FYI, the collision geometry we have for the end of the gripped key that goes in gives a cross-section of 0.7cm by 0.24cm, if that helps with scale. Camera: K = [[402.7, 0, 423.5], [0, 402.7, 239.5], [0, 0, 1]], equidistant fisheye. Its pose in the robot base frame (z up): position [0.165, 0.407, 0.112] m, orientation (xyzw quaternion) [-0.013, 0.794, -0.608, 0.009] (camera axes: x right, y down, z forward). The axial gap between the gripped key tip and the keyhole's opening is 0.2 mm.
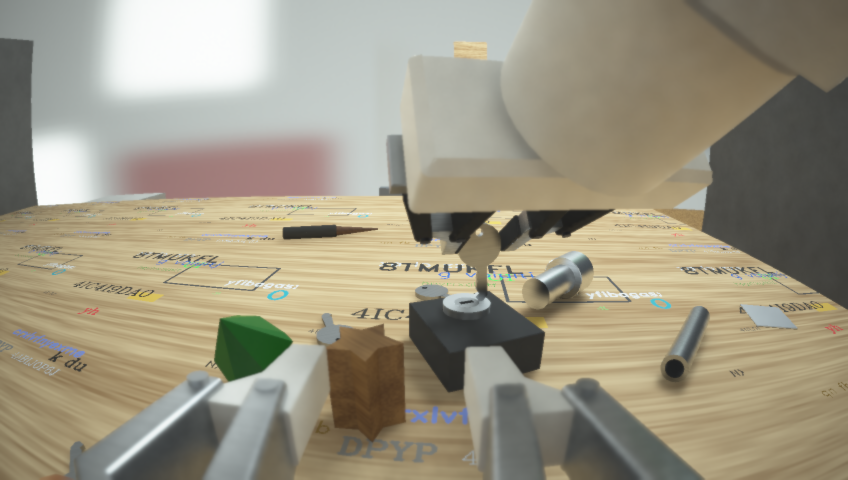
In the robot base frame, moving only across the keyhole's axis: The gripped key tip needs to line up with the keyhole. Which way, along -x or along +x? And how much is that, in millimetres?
8 mm +x

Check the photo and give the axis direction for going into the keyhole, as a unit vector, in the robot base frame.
[0.00, 0.00, -1.00]

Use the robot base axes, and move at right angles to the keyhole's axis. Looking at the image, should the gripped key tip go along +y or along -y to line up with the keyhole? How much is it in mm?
2 mm +y

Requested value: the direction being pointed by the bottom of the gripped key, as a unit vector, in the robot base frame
[-0.07, -0.02, -1.00]

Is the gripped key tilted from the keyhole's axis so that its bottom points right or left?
right

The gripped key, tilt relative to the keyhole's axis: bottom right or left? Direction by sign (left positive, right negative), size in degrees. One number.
-4

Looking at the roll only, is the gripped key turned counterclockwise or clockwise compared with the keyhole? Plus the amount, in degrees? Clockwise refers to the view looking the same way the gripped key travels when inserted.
Hard to tell from this view: probably between 24 degrees clockwise and 12 degrees counterclockwise. I'd look again from closer, or from another side.

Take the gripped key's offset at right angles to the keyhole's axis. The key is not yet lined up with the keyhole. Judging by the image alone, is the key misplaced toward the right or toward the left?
Toward the right

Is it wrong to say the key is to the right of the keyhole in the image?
No

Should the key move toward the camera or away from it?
toward

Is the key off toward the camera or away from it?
away

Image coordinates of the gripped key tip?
[480, 300]

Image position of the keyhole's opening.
[466, 302]

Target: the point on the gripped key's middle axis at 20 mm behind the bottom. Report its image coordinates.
[479, 264]

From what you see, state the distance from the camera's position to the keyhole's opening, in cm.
21.3 cm

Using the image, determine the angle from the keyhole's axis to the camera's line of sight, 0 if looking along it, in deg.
66

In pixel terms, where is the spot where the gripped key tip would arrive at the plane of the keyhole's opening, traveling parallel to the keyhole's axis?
[480, 300]

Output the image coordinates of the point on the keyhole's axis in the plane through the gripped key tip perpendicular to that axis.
[466, 301]

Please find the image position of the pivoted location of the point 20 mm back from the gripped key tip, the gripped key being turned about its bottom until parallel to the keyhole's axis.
[482, 264]
